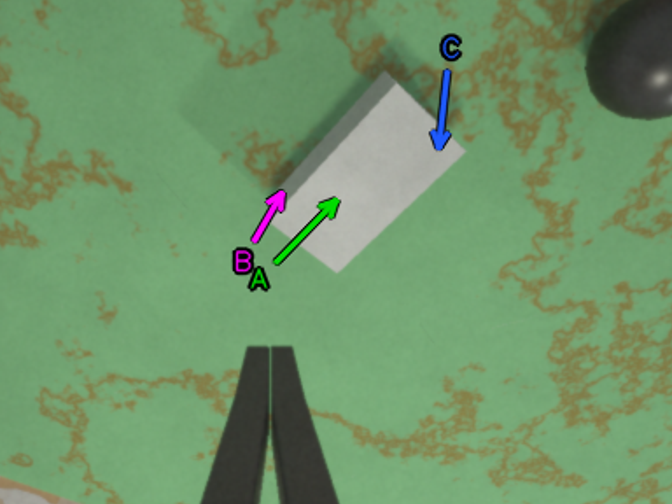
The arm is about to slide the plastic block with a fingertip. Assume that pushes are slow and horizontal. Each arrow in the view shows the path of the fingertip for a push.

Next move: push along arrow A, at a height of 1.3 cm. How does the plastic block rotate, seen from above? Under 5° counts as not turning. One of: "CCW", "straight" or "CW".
straight
